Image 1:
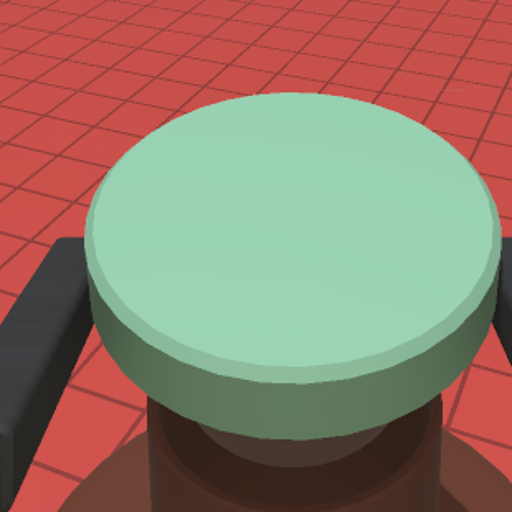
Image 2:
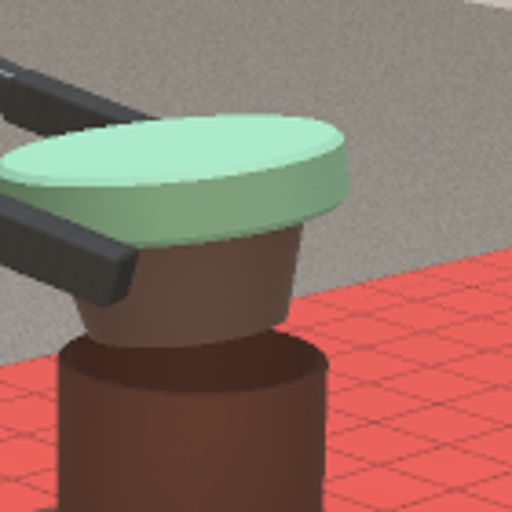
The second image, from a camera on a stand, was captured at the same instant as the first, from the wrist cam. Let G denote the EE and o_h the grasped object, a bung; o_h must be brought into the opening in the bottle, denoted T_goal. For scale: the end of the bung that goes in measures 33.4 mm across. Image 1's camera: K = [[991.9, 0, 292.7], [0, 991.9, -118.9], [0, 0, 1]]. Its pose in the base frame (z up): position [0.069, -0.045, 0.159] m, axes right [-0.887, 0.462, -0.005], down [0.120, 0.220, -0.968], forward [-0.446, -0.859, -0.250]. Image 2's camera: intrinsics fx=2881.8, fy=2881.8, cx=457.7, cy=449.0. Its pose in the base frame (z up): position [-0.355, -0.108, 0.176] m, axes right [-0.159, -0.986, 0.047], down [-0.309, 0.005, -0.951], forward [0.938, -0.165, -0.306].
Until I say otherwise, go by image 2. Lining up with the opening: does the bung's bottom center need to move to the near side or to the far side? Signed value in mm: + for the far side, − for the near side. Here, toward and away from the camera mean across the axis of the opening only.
-0.5
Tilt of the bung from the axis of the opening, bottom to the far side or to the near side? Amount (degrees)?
3° to the near side
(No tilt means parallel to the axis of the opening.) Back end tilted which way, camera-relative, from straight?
Away from the camera.
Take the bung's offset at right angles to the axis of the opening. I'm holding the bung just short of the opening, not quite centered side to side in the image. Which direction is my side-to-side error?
Leftward.
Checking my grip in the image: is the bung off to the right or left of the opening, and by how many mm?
Left, 0.8 mm
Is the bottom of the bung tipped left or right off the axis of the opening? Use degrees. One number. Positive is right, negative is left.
7
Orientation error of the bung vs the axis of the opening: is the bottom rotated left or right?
Right
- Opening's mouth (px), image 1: x=294, y=389
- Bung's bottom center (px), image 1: x=292, y=365
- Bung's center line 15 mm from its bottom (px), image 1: x=292, y=269
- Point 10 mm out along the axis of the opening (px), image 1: x=294, y=320
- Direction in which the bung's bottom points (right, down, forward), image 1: [0.00, 0.93, 0.37]
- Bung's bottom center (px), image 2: x=187, y=323
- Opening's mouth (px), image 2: x=193, y=355
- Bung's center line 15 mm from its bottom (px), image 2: x=176, y=214
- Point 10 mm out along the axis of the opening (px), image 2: x=194, y=283
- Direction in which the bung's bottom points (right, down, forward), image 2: [0.08, 0.96, 0.27]
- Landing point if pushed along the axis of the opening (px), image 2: x=187, y=353
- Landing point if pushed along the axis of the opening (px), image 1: x=293, y=395
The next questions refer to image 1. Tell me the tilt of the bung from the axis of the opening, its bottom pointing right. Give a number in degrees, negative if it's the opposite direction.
0
